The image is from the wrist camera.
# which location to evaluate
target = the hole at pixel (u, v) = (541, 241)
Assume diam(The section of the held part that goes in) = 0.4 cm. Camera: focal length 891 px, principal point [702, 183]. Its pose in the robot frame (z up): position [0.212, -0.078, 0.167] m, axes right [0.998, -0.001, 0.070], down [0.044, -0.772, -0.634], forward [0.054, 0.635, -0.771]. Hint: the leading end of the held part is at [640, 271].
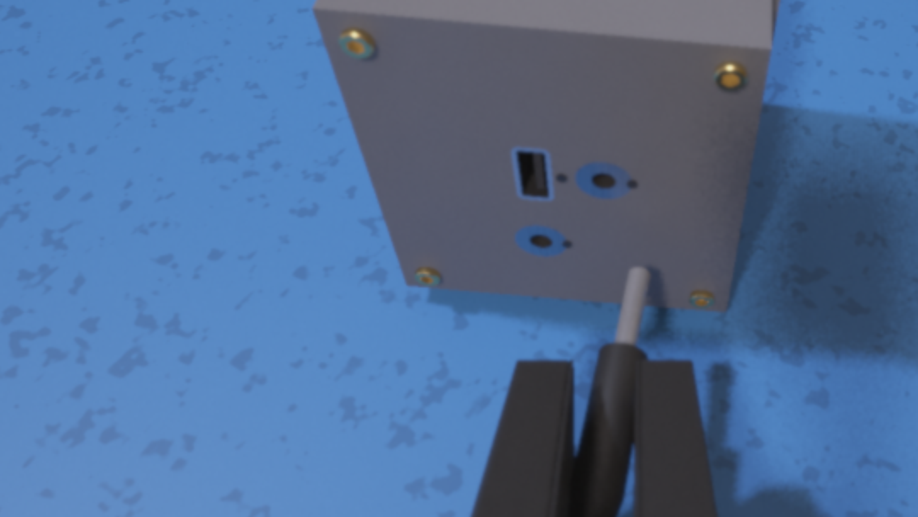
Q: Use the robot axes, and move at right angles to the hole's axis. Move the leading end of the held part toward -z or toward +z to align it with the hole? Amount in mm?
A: 3 mm -z
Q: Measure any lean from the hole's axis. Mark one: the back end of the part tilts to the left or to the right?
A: left
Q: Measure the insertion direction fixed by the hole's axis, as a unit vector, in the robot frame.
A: [0.05, 1.00, 0.00]
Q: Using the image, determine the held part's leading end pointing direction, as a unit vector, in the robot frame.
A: [0.11, 0.99, -0.03]
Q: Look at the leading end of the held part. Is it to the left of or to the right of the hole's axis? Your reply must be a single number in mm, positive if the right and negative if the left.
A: 19
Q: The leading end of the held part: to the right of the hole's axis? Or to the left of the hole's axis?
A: Right
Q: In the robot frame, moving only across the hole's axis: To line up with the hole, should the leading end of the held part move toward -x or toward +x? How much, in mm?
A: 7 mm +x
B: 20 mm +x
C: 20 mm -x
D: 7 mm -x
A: C
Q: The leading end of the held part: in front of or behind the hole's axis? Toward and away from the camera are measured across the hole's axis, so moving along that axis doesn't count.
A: In front
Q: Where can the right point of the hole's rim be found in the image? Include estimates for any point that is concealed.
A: [552, 242]
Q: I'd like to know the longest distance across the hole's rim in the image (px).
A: 23
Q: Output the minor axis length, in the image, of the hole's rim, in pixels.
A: 13
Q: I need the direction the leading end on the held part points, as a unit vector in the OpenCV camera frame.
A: [0.11, -0.74, 0.66]
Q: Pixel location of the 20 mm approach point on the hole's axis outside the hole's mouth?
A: [522, 332]
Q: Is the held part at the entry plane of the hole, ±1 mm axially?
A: No
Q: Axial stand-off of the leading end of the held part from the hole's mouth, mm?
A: 7 mm
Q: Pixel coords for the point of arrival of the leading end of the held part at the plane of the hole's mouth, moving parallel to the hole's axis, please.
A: [643, 240]
